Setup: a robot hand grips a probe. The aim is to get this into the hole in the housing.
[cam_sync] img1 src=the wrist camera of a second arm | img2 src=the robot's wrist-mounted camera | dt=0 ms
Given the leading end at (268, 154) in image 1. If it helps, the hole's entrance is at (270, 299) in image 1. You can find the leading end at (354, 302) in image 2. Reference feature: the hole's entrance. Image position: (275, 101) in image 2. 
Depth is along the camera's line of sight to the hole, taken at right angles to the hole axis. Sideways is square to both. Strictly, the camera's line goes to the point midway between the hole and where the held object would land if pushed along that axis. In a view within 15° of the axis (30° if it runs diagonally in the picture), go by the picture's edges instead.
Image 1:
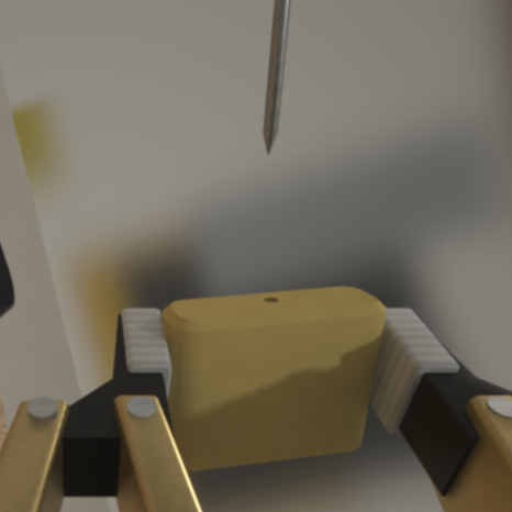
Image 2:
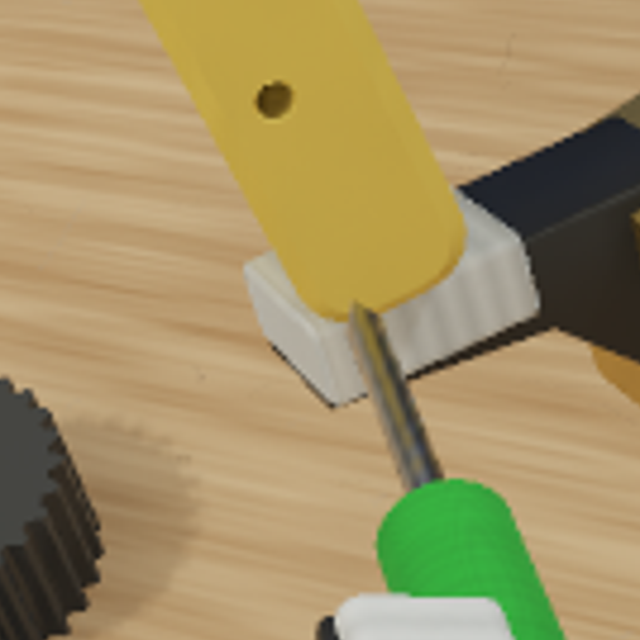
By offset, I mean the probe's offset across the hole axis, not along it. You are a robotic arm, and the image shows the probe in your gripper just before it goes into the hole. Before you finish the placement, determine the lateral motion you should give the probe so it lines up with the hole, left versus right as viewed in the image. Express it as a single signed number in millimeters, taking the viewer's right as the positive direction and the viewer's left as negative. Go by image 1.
+3 mm
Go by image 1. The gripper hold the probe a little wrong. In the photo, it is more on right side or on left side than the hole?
Left side
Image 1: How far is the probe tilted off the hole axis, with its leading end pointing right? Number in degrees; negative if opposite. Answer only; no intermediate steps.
0.0
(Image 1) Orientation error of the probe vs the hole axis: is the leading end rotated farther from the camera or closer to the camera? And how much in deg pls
Closer, 0.2 deg
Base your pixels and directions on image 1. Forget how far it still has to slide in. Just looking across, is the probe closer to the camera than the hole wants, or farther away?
closer
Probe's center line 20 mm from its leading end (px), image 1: (280, 22)
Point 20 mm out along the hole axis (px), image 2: (322, 220)
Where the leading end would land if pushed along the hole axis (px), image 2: (289, 136)
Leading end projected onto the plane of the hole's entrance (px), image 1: (254, 300)
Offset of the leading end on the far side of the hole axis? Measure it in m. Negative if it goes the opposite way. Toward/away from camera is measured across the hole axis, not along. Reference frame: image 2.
0.003
